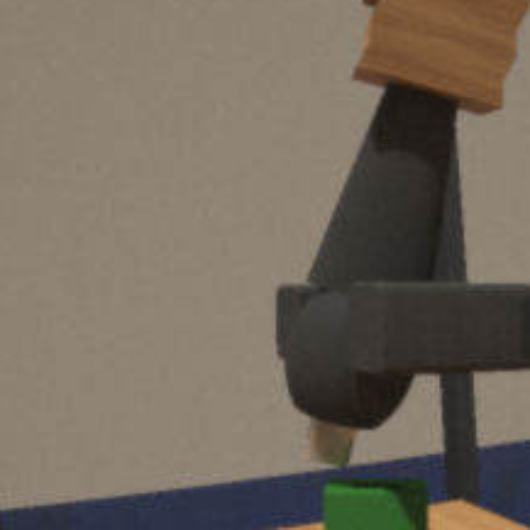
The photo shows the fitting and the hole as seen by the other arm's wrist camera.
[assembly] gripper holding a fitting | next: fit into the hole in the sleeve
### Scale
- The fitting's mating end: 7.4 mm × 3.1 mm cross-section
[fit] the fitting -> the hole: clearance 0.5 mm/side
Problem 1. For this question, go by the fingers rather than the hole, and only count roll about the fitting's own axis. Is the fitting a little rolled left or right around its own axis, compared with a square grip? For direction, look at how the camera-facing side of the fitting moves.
left
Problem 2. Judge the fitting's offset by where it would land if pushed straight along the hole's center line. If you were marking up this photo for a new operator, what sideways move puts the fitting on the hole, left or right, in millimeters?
Right, 8.0 mm
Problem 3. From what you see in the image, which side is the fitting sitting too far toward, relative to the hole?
The left
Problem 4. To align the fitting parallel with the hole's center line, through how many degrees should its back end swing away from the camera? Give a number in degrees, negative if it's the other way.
+7
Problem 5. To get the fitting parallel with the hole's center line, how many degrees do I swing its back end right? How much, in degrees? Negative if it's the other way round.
-15
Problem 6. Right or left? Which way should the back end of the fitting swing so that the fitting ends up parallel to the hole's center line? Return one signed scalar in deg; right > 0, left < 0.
-15
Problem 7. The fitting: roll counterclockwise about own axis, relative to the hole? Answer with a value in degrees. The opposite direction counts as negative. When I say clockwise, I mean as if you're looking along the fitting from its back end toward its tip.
+7
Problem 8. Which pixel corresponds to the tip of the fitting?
[324, 460]
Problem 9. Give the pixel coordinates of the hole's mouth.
[376, 486]
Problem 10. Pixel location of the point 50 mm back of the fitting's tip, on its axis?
[410, 139]
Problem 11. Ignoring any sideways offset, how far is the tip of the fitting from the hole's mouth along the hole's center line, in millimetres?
4.0 mm
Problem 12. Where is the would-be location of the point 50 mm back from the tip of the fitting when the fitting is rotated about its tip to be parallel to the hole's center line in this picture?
[324, 132]
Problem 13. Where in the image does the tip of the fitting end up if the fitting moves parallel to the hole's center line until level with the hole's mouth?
[325, 485]
